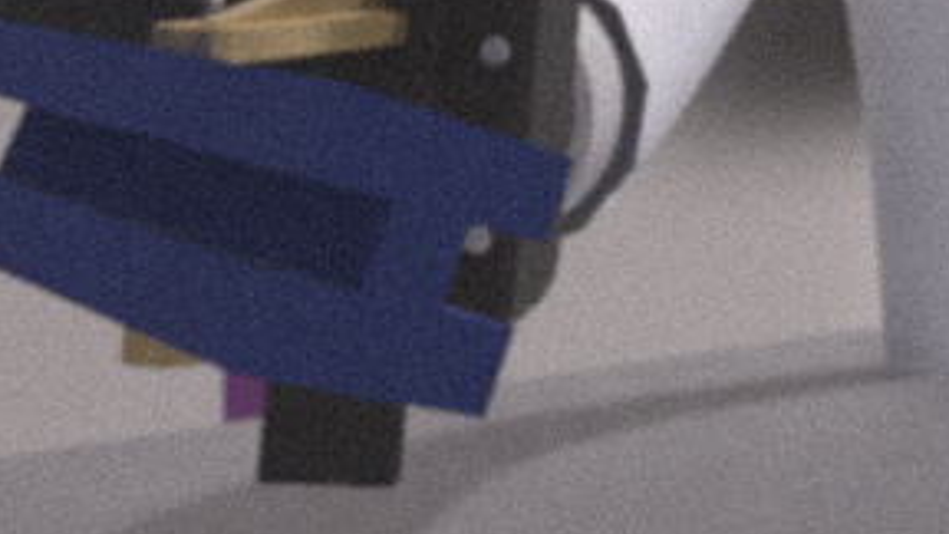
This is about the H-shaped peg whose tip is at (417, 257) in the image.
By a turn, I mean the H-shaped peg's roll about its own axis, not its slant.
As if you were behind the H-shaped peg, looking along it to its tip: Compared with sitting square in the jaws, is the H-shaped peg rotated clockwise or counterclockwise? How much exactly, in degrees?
counterclockwise, 17.4°
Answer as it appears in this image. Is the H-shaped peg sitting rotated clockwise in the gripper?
yes
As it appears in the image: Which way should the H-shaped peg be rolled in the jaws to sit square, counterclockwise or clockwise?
counterclockwise
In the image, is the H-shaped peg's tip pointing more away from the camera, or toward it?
toward
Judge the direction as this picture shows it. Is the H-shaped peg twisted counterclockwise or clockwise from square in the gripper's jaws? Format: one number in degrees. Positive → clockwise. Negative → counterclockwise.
17.4
